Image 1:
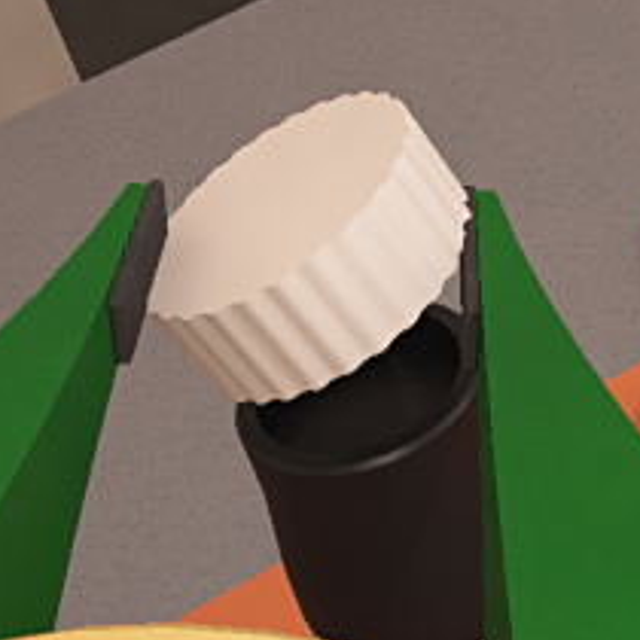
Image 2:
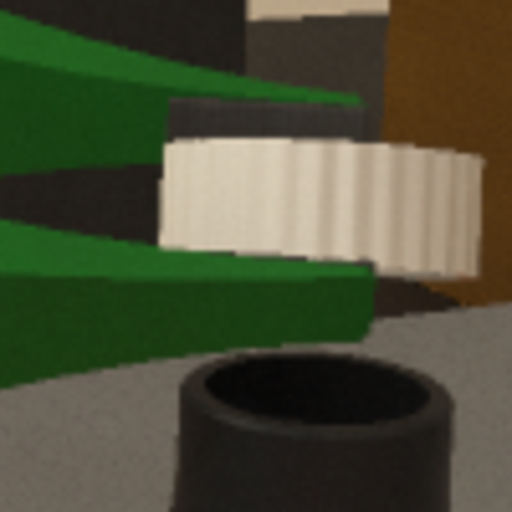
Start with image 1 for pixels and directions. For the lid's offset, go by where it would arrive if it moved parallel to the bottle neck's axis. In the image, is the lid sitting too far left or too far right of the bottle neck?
Right
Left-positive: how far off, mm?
-1.9 mm
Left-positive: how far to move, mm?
1.9 mm
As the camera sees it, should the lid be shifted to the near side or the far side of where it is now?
the far side
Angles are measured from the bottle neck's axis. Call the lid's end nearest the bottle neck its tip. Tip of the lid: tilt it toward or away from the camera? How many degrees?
Away, 4.6°
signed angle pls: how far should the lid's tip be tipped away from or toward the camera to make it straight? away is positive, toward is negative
+4.6°
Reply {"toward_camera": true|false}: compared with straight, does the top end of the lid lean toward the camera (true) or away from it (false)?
{"toward_camera": false}
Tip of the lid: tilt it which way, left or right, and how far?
16.4° to the left
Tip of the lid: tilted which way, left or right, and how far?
16.4° to the right
